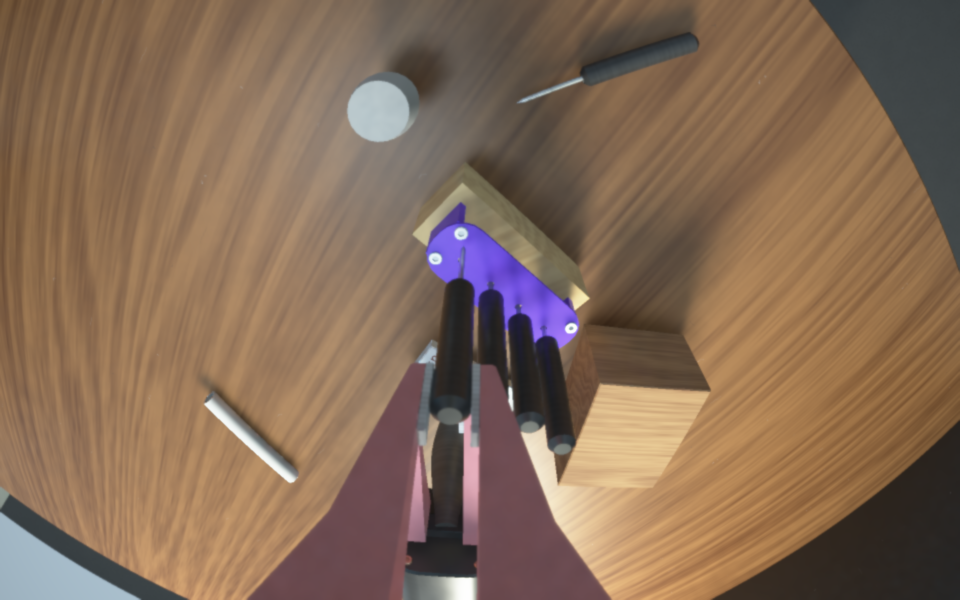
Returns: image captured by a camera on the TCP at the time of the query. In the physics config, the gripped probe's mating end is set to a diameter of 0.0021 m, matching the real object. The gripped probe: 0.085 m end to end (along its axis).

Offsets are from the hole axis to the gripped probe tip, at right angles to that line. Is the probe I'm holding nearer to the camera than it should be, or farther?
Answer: It's nearer than it should be.
